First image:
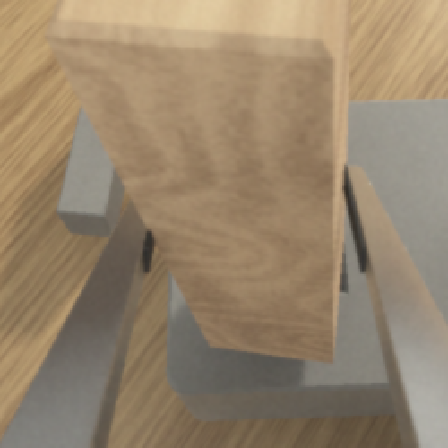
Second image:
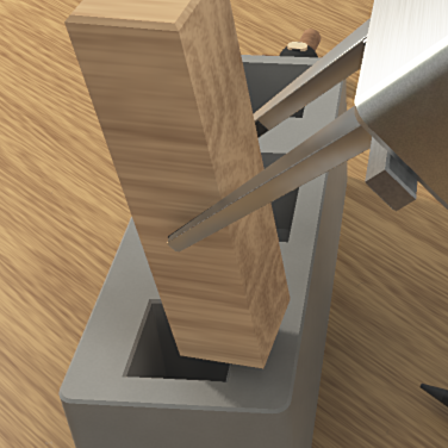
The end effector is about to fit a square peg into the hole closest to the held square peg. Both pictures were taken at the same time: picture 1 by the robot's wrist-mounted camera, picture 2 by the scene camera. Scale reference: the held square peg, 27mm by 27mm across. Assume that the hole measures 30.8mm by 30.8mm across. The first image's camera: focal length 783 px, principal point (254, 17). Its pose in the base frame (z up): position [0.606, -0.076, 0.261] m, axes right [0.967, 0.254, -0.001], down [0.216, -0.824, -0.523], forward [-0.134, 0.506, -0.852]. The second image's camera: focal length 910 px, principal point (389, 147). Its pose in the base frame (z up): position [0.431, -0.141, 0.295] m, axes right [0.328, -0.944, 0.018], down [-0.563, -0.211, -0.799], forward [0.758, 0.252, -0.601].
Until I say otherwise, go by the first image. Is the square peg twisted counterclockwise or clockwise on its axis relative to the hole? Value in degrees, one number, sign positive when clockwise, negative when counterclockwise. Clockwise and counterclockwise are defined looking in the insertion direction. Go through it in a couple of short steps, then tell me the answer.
Across its tip, its midline runs from (226, 286) to (333, 300)
Matched to the hole, that would run from (225, 296) to (333, 290)
So it's rolled about 10° clockwise
=> 10
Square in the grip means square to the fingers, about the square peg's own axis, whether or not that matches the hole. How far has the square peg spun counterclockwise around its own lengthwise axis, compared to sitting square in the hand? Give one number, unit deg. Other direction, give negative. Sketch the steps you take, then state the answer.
Across its tip, its midline runs from (226, 286) to (333, 300)
Square in the fingers, that would run from (225, 294) to (333, 292)
So it's rolled about 8° clockwise
=> -8
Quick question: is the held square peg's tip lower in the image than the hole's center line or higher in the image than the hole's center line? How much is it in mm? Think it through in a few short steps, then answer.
Tip at (279, 293), hole at (276, 228)
Gap along the axis ≈ 6.1 mm
Pushed straight in, it lands at (278, 299)
Its miss has a component of 71.1 px down in the image
Scale that way ≈ 4.24 px/mm
Offset = 71.1 / 4.24 = 16.8 mm
=> lower, 16.8 mm
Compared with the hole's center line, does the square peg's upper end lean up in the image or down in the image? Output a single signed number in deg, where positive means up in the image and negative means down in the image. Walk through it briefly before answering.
Tip at (279, 293)
50 mm back along its center line: (263, 210)
If it were straight, that would be at (286, 229)
The difference has a component of 19.8 px up in the image
At about 5.66 px/mm, that's 19.8 / 5.66 = 3.5 mm
Its upper end leans asin(3.5 / 50) = 4° that way, so its tip points down in the image
=> 4
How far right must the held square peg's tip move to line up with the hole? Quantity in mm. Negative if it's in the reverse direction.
-0.3
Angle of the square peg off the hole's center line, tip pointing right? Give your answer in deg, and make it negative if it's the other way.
5
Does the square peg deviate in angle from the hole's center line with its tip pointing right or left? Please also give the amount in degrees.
right, 5 degrees
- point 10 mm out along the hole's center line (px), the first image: (277, 215)
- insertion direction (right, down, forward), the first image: [0.00, 0.52, 0.85]
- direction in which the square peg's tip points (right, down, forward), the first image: [0.08, 0.58, 0.81]
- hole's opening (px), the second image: (186, 338)
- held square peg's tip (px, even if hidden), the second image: (237, 328)
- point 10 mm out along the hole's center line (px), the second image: (183, 317)
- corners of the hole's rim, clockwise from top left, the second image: (151, 301), (243, 305), (225, 379), (125, 374)
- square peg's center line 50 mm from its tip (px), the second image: (207, 218)
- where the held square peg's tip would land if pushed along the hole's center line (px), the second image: (238, 341)
